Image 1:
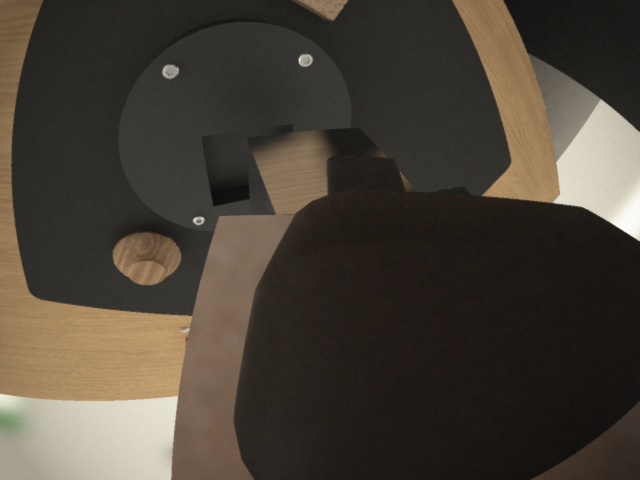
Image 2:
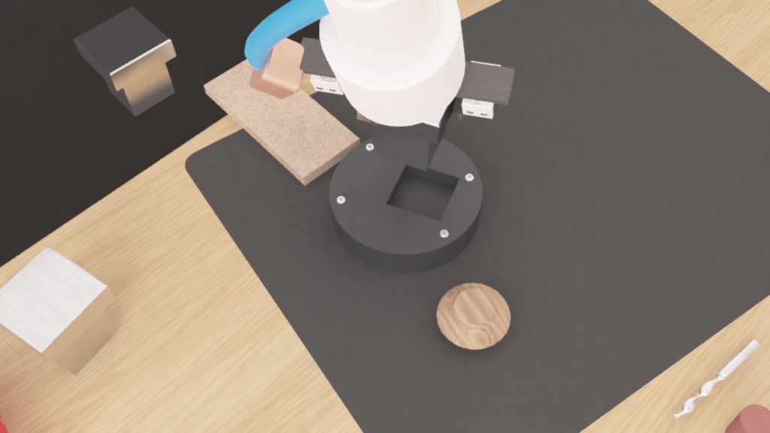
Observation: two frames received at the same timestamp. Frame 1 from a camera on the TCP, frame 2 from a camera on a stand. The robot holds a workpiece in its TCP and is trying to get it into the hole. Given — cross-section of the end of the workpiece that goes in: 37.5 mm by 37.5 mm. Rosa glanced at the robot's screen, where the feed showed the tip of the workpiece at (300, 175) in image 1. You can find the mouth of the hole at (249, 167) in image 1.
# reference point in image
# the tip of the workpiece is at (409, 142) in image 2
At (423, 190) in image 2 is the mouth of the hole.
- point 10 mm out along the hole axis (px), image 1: (254, 179)
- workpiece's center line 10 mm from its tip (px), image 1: (310, 194)
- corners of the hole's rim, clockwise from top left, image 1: (201, 136), (293, 124), (287, 192), (213, 206)
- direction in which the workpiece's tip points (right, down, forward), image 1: [-0.38, -0.77, 0.52]
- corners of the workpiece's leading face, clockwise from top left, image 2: (394, 116), (444, 131), (425, 170), (374, 154)
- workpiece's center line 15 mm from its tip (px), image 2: (410, 128)
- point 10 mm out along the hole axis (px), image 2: (423, 182)
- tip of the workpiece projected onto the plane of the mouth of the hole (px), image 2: (410, 171)
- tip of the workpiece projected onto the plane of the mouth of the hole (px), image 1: (277, 135)
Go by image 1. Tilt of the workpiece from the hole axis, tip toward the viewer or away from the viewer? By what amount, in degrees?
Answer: toward, 2°
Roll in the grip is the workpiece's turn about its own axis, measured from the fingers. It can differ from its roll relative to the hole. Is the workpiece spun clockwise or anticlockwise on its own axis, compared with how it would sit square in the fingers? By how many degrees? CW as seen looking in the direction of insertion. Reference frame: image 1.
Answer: clockwise, 7°
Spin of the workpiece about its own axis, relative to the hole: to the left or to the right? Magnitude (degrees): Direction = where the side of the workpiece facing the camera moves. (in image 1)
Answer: left, 1°
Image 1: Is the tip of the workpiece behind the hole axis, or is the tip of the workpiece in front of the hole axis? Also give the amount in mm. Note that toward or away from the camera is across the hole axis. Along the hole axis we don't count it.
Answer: in front, 9.3 mm
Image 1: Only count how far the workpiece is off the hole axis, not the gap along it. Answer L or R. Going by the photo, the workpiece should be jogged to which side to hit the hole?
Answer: L
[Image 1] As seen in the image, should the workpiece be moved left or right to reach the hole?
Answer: Left
